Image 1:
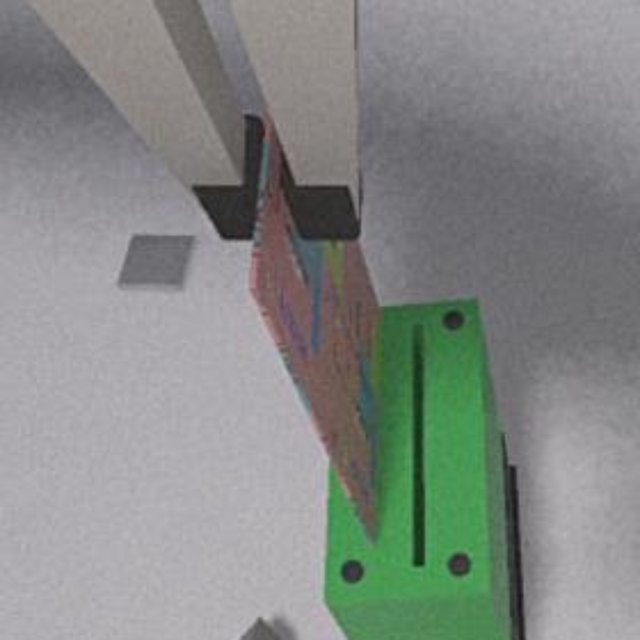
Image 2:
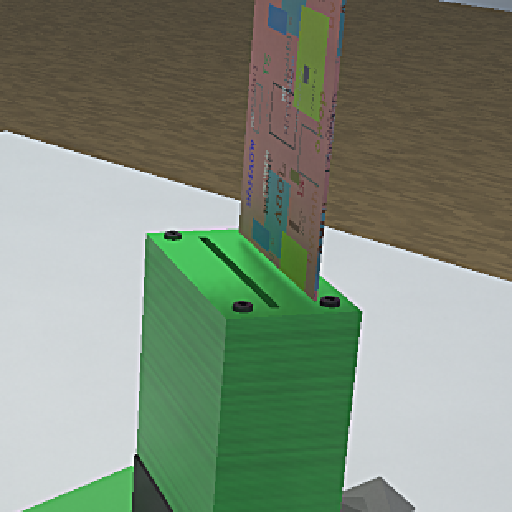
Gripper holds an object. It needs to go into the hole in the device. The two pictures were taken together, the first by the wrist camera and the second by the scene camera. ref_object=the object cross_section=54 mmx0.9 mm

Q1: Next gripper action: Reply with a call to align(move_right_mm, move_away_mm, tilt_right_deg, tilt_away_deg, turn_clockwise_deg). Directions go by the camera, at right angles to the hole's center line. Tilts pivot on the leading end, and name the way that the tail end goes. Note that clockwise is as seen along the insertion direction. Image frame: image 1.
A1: align(7.1, -5.5, 0, 0, -1)
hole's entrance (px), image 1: (418, 438)
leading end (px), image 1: (376, 422)
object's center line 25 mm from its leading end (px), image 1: (352, 358)
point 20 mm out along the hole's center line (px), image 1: (403, 388)
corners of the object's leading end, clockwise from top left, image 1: (376, 318), (380, 317), (375, 539), (370, 540)
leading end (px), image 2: (275, 264)
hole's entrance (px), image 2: (236, 270)
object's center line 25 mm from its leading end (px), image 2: (283, 160)
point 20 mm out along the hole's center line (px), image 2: (242, 187)
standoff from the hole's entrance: 1.8 mm
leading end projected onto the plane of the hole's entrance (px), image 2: (274, 272)
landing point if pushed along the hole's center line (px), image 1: (377, 427)
